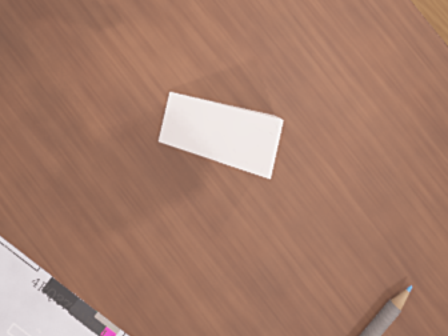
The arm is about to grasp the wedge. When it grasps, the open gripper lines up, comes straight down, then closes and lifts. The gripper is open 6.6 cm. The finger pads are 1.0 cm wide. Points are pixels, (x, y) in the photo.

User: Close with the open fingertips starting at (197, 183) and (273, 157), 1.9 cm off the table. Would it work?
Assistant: No.
